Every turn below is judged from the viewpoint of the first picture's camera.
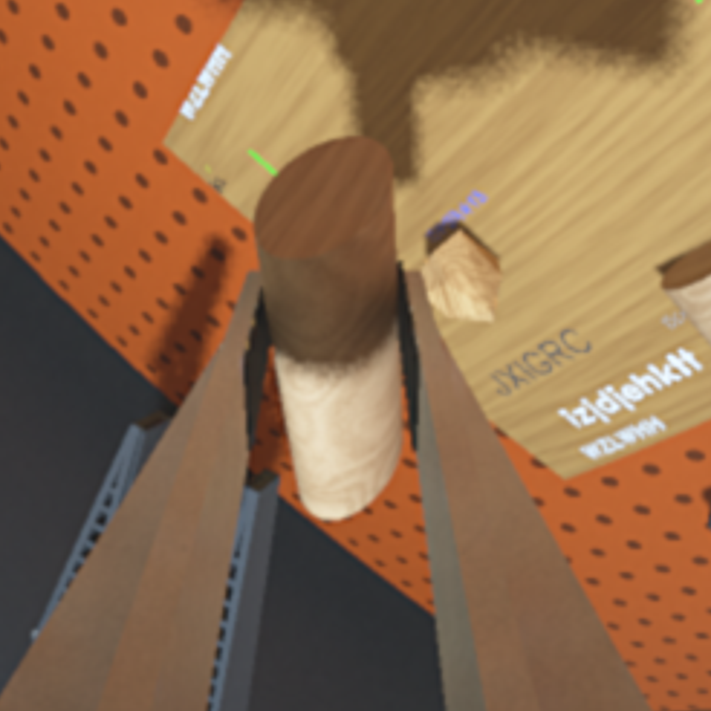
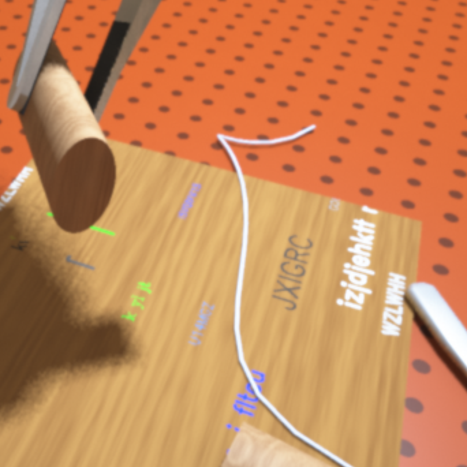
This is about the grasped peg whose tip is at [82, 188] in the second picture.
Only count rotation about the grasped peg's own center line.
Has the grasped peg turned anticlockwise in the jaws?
no
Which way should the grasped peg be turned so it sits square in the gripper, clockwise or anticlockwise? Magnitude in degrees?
anticlockwise, 21°
